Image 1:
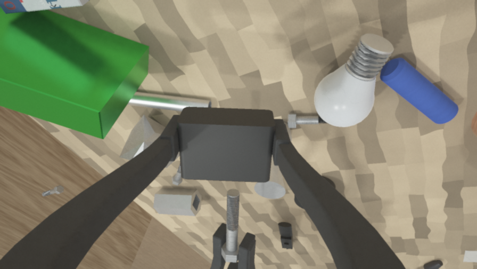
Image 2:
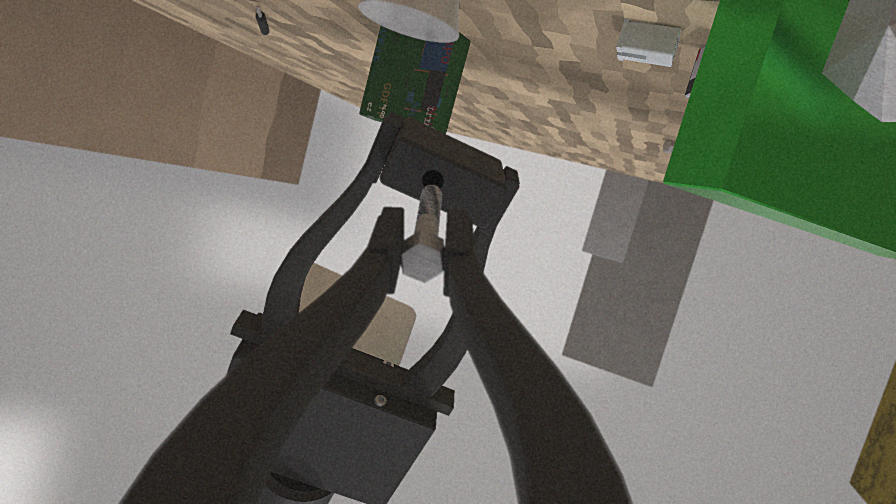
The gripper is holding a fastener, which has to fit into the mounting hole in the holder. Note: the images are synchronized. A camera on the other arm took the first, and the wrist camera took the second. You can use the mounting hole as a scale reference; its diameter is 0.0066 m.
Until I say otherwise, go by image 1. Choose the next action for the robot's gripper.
It's lined up and straight, so guide it straight in.
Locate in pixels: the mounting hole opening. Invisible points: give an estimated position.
[234, 171]
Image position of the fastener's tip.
[233, 192]
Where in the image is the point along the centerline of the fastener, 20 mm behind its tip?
[232, 224]
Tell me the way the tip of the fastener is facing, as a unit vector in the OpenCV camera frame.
[0.03, -0.88, -0.47]
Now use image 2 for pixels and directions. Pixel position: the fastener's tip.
[431, 194]
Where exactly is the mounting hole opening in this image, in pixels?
[432, 180]
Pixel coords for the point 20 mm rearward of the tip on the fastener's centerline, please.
[427, 222]
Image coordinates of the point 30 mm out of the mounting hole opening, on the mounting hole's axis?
[427, 220]
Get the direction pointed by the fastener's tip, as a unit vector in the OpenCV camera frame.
[0.02, -0.45, 0.89]
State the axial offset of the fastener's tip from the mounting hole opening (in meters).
0.0116
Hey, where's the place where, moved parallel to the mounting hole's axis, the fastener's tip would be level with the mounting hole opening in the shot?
[433, 180]
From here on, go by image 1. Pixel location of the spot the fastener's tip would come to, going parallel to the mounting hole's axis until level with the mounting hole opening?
[233, 171]
